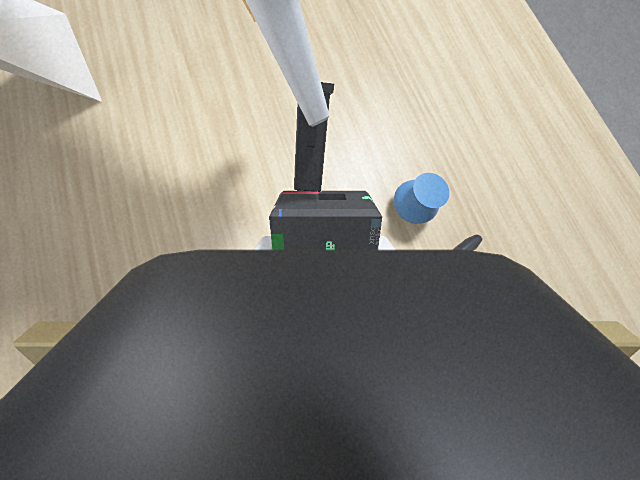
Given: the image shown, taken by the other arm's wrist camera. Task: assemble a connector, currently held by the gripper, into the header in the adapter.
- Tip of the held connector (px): (307, 188)
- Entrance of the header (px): (332, 196)
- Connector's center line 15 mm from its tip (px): (310, 137)
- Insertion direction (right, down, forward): [0.00, 0.89, 0.46]
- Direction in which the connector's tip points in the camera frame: [-0.09, 0.89, 0.44]
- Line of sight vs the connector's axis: 76 degrees
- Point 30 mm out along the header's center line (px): (334, 90)
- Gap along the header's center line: 3 mm
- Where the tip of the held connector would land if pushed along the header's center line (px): (307, 198)
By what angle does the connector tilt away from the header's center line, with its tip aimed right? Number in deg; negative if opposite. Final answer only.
-5
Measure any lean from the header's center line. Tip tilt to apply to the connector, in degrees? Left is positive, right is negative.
-5°
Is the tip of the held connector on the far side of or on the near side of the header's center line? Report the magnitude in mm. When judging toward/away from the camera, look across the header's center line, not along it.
Near side, 2 mm
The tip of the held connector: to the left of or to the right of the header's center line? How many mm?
Left, 8 mm
